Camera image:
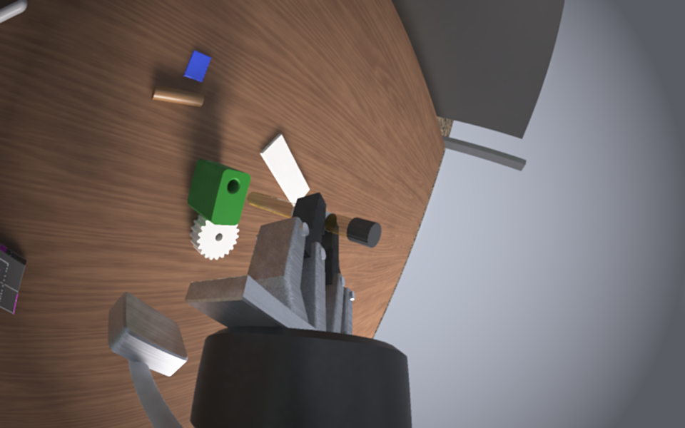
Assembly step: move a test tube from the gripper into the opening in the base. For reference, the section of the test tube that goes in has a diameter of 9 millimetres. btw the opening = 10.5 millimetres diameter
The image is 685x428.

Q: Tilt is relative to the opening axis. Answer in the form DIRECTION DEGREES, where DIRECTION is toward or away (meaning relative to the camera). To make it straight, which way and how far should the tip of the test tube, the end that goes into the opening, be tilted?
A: toward 9

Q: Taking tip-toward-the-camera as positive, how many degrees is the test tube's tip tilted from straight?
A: -9 degrees

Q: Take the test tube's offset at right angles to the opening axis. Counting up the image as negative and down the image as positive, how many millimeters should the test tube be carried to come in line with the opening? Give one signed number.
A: -1.9 mm

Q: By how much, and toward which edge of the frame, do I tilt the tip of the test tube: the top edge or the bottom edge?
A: 4° toward the top edge

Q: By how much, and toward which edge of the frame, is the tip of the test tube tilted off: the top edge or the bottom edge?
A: 4° toward the bottom edge
